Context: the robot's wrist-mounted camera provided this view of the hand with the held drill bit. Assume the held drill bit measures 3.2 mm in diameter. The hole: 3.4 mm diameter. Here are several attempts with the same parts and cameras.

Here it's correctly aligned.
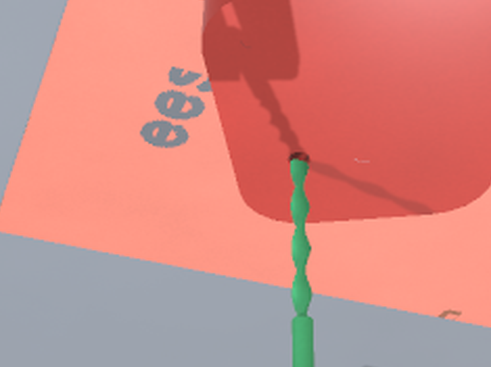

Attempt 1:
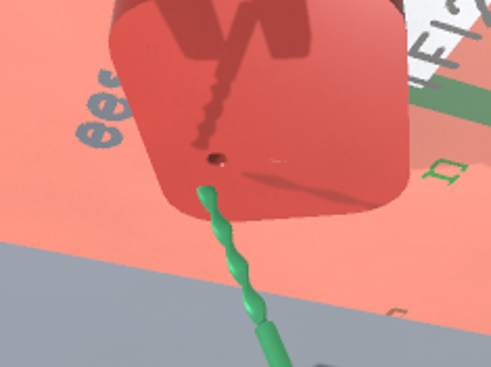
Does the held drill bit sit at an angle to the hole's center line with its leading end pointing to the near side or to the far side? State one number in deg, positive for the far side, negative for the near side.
+7.5

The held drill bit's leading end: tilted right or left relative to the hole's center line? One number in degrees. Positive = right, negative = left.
-20.0

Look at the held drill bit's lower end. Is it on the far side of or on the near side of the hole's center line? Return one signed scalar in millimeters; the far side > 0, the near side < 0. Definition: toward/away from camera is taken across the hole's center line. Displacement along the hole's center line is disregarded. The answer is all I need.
-0.1

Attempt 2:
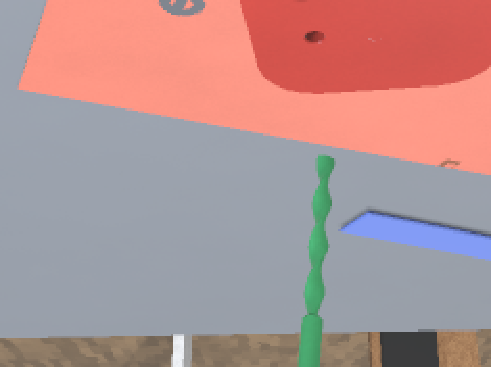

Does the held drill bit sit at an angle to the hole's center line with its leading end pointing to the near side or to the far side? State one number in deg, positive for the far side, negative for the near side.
+9.1

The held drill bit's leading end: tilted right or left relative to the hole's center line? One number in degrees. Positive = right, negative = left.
+5.7

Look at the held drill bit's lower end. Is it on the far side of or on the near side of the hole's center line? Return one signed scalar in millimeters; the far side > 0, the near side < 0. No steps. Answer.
+1.1

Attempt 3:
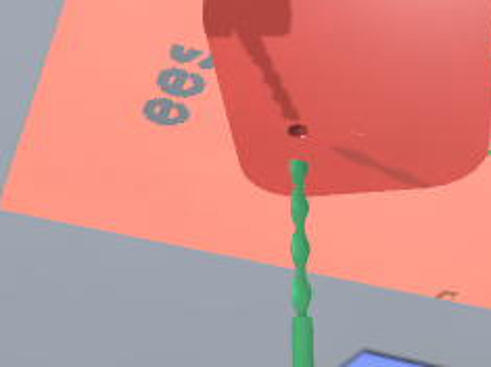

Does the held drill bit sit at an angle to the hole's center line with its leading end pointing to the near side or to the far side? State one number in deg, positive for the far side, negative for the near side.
-0.1

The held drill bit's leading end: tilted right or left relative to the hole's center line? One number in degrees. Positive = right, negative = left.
-0.2

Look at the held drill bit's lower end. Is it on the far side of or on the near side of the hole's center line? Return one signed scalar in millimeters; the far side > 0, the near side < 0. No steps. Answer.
-0.1
